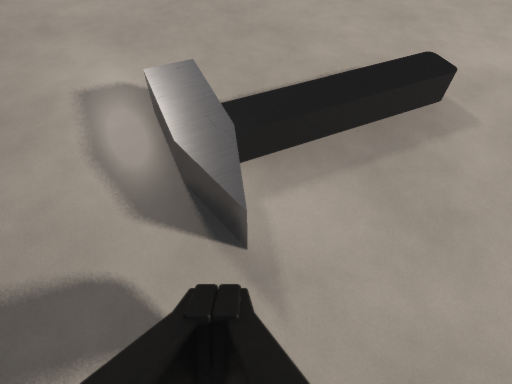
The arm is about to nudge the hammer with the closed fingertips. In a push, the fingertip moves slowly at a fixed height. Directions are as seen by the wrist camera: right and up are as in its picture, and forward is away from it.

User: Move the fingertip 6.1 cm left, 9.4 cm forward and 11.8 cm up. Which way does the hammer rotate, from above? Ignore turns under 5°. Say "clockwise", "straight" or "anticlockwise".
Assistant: straight

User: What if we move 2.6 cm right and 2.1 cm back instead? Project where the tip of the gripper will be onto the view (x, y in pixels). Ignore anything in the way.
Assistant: (304, 345)

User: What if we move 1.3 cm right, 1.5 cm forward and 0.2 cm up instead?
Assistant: (256, 296)

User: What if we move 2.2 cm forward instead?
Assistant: (224, 296)

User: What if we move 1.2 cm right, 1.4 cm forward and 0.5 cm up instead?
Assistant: (253, 289)
